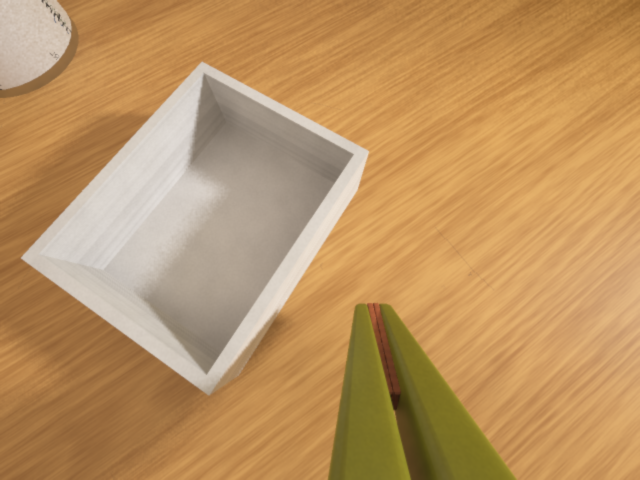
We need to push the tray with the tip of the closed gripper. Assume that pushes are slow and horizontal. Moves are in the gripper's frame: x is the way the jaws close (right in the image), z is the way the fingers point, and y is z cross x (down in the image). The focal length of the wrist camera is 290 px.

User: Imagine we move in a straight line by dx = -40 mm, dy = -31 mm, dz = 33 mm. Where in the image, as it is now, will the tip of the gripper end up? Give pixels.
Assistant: (264, 190)

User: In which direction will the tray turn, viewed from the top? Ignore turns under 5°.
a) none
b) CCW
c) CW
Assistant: b
